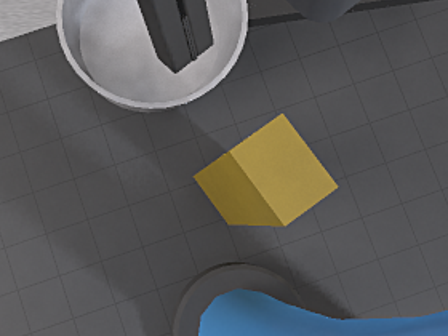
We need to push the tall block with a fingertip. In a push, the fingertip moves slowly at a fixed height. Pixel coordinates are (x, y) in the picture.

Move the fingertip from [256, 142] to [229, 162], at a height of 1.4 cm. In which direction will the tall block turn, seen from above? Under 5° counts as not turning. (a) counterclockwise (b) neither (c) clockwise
a
